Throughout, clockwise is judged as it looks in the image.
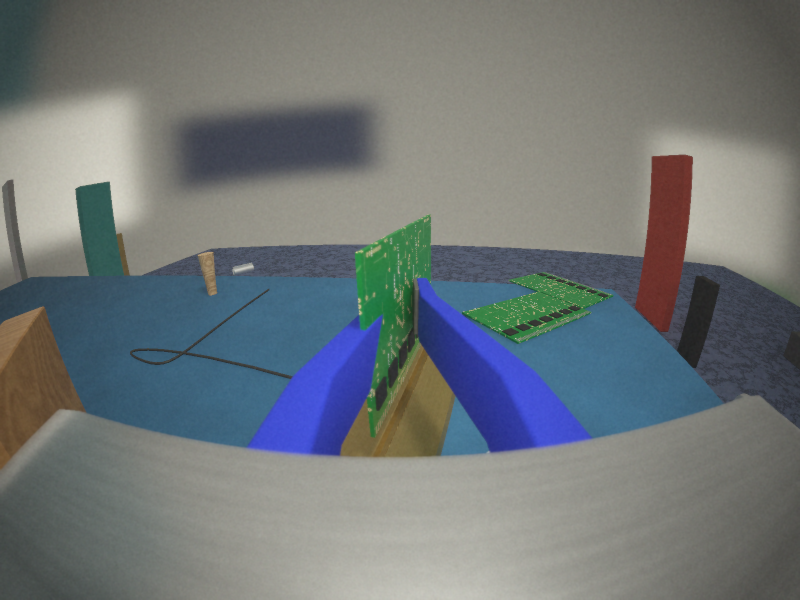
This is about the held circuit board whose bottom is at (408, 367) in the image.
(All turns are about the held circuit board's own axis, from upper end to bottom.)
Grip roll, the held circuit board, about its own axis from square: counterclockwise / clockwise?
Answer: clockwise
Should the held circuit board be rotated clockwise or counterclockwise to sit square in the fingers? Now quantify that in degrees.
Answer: counterclockwise, 17 deg
